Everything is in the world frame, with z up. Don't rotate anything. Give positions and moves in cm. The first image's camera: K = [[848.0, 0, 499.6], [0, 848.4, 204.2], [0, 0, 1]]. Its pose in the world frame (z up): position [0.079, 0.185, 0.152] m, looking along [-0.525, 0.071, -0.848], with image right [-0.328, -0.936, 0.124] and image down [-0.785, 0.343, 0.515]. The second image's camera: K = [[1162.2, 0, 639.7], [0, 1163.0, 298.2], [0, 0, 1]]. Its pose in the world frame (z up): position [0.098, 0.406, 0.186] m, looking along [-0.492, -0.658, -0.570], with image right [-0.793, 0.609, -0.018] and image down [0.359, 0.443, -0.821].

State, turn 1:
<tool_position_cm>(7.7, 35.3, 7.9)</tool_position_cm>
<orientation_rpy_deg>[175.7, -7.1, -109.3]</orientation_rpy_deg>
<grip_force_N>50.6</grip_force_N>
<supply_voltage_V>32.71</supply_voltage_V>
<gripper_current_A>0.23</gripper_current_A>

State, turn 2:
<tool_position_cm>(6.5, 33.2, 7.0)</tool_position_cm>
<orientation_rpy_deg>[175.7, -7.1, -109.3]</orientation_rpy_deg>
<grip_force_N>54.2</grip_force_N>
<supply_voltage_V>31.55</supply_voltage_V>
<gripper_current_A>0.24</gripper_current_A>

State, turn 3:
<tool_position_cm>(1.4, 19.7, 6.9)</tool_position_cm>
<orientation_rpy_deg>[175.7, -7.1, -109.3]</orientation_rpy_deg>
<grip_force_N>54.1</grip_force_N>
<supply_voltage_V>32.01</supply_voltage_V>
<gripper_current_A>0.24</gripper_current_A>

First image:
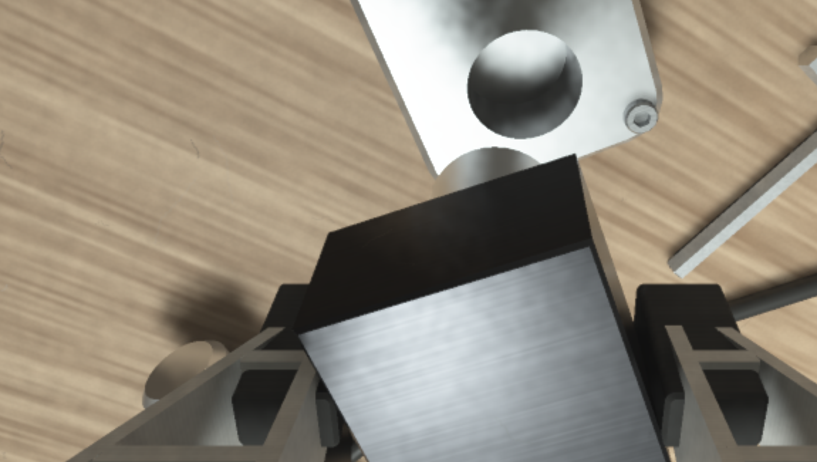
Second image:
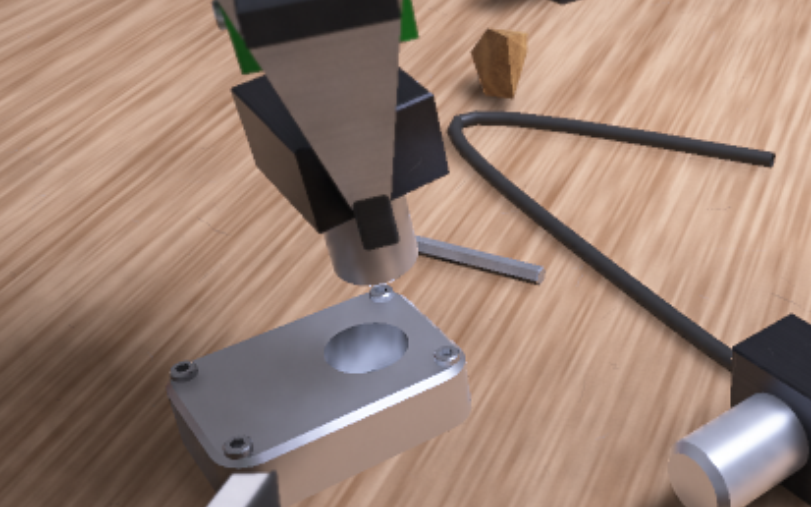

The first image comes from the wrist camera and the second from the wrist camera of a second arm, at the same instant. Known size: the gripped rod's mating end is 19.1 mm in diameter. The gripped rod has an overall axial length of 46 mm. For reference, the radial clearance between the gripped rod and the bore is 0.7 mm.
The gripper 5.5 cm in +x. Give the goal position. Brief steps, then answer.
Now at (1.4, 19.7, 6.9)
Move by (5.5, 0.0, 0.0)
x: 1.4 + 5.5 = 6.9
y: 19.7 + 0.0 = 19.7
z: 6.9 + 0.0 = 6.9
So: (6.9, 19.7, 6.9)

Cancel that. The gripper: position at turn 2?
(6.5, 33.2, 7.0)

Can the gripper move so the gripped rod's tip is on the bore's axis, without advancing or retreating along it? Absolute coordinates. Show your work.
Now at (1.4, 19.7, 6.9)
Move by (0.2, -1.0, 0.0)
x: 1.4 + 0.2 = 1.6
y: 19.7 - 1.0 = 18.7
z: 6.9 + 0.0 = 6.9
So: (1.6, 18.7, 6.9)
